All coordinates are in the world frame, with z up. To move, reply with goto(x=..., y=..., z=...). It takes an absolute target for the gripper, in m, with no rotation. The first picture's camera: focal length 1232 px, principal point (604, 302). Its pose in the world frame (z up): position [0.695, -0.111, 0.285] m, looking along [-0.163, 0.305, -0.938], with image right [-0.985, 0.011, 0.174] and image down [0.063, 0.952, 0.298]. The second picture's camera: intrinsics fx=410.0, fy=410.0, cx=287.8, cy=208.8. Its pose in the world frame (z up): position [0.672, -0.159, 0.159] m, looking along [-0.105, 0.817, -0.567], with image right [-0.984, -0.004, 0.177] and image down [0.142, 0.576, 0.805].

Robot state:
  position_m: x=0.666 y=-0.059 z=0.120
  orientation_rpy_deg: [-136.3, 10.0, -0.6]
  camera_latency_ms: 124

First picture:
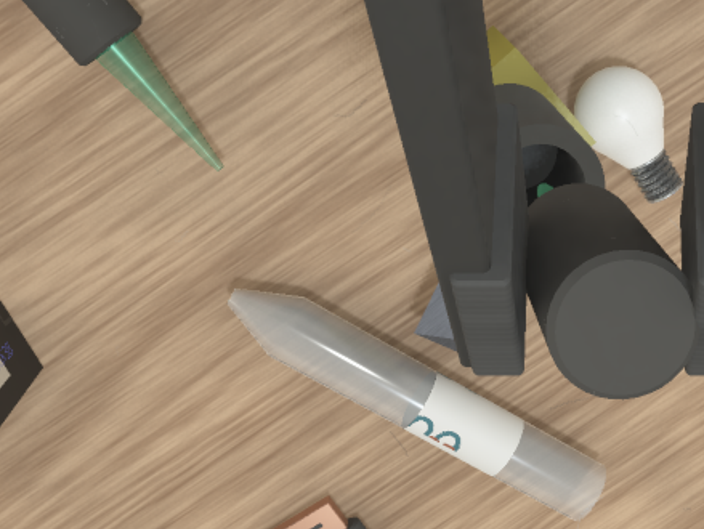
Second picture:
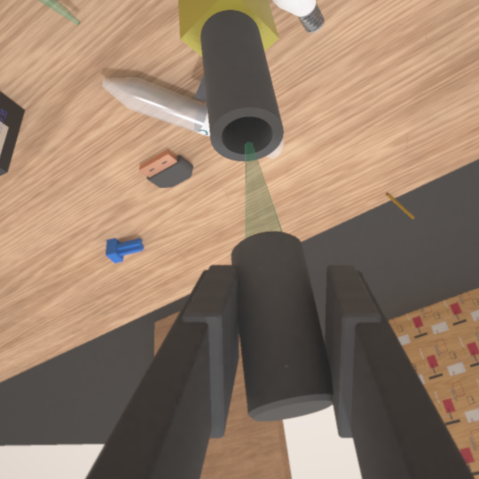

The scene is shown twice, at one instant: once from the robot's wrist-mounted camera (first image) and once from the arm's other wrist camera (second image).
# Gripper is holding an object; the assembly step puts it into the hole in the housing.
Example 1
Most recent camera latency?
124 ms
